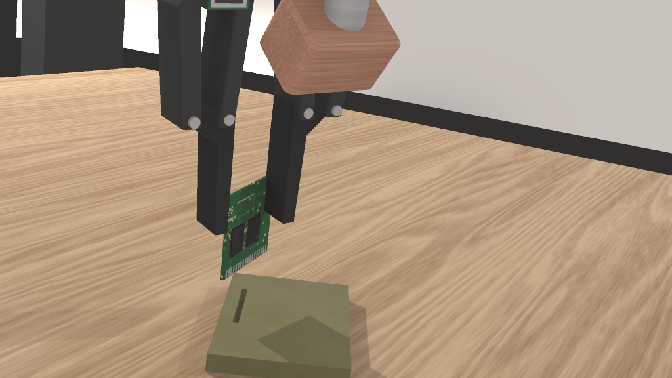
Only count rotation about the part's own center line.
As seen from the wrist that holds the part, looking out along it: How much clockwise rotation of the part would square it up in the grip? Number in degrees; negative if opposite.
+29.1
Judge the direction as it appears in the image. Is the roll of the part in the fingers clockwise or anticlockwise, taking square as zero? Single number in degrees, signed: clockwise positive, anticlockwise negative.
-29.1
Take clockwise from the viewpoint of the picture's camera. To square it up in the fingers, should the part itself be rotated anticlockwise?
no
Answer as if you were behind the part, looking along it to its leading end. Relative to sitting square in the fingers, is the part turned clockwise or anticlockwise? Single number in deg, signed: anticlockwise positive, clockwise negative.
+29.1
